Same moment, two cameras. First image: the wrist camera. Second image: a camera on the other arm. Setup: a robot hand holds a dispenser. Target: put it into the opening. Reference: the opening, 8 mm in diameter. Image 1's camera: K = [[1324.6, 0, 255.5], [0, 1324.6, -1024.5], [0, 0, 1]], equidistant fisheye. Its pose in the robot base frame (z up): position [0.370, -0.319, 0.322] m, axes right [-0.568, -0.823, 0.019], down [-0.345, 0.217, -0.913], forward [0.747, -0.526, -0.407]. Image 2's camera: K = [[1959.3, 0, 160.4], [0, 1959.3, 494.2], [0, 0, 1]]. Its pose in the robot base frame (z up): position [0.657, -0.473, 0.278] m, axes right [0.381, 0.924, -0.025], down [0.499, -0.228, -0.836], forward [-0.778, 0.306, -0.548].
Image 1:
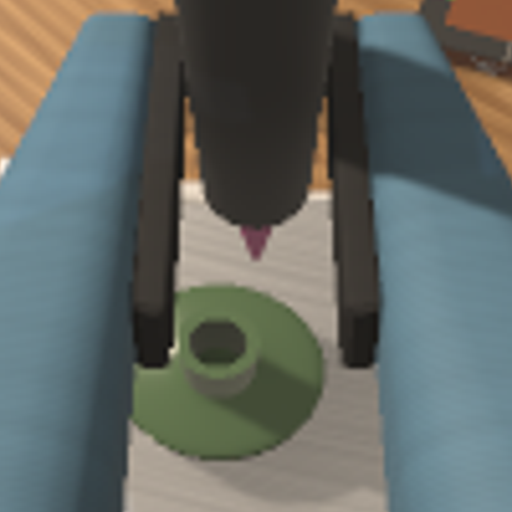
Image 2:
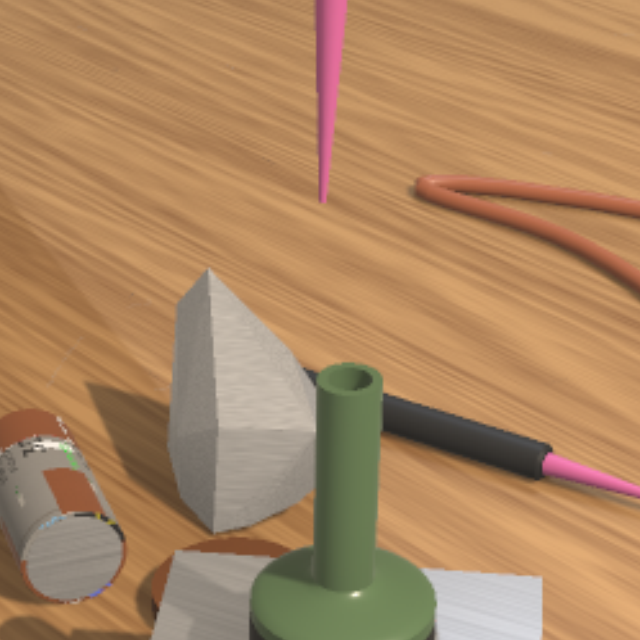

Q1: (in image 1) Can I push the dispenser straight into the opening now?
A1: No. Shift the dispenser 4.5 mm to the left and 7.5 mm toward the bottom of the picture. Then guide it straight in.
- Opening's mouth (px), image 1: (218, 342)
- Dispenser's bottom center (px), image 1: (256, 256)
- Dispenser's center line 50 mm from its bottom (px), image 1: (256, 163)
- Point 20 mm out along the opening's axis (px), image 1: (217, 326)
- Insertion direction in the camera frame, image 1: [-0.02, 0.91, 0.41]
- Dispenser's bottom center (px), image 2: (322, 201)
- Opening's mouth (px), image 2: (349, 379)
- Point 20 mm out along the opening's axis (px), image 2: (353, 276)
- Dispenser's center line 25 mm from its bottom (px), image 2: (328, 54)
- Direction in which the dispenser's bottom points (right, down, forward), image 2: [0.01, 0.83, 0.55]
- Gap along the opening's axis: 37.0 mm
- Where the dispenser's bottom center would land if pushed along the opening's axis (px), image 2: (318, 398)
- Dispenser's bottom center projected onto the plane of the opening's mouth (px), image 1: (250, 297)
